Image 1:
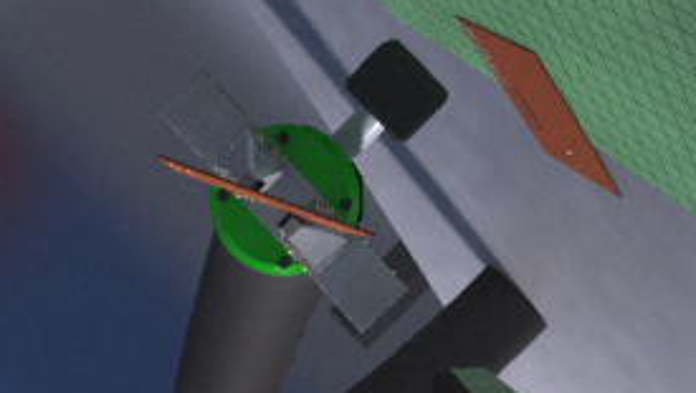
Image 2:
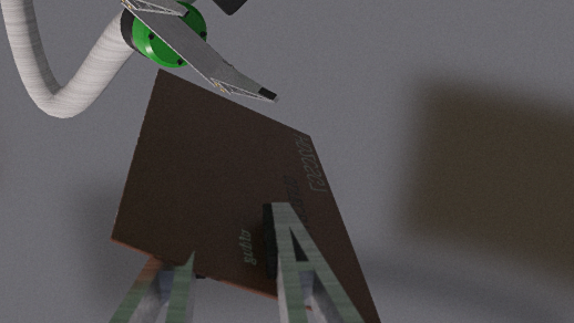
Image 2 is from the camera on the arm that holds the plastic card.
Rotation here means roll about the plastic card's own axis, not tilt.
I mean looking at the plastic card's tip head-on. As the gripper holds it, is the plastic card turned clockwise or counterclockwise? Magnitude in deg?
Counterclockwise, 27 deg
